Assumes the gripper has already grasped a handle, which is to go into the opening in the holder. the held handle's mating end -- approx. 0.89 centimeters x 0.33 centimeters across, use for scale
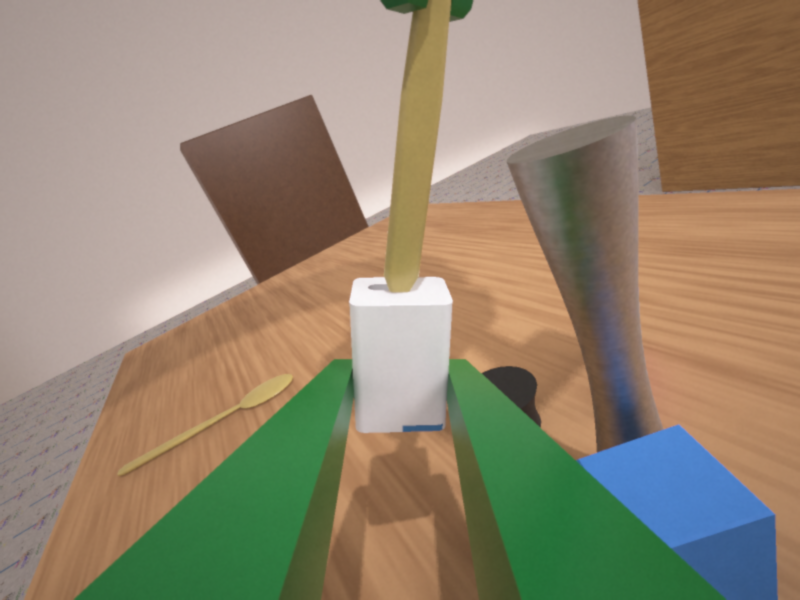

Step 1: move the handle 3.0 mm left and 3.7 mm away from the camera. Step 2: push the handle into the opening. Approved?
Not yet. Swing the handle's back end 6° left and 3° away from the camera, pivoting on its leading end. Roll it 13° clockwise, as seen from its back end. Then make that move, and guide it straight in.

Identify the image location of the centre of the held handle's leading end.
(399, 290)

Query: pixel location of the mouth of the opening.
(387, 287)

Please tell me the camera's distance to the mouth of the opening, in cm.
10.6 cm

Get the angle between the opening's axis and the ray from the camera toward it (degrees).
69°

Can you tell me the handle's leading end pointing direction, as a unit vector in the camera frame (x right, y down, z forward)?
[-0.10, 0.89, 0.43]

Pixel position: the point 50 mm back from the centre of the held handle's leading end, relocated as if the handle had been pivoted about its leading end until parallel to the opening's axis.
(400, 61)

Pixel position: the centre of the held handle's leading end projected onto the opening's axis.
(387, 285)

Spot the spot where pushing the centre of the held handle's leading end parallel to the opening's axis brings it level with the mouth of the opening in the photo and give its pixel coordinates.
(399, 292)

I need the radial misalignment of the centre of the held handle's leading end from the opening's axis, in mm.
4.8 mm
